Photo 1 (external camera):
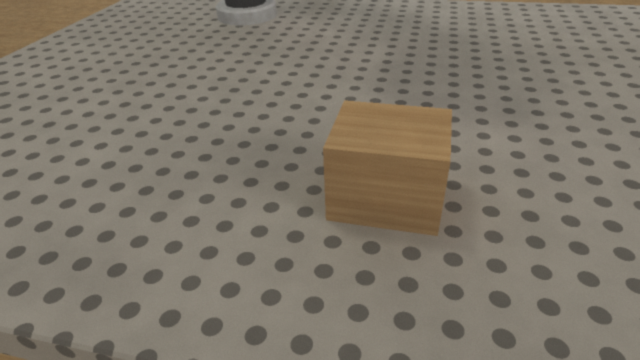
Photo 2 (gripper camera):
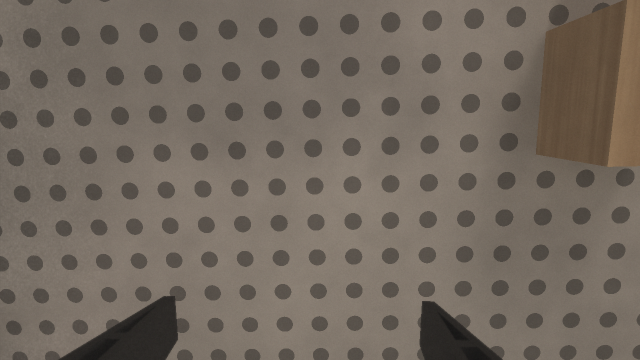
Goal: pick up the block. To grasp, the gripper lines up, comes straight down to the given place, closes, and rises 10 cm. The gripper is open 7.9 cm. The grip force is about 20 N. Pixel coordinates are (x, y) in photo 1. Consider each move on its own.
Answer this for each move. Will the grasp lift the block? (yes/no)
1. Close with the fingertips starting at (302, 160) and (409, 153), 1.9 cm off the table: no
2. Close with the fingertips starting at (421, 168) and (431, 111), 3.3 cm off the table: no
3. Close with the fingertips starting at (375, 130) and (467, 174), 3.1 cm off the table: no
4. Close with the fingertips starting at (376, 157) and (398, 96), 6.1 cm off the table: no
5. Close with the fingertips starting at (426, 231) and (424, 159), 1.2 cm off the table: yes
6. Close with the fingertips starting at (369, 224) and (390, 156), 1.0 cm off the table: yes
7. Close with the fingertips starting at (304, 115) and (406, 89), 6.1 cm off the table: no
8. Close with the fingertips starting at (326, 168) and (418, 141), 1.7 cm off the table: no
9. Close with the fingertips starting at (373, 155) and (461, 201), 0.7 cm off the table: no
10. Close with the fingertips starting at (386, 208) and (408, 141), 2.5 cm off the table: yes
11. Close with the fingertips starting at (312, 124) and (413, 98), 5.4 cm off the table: no
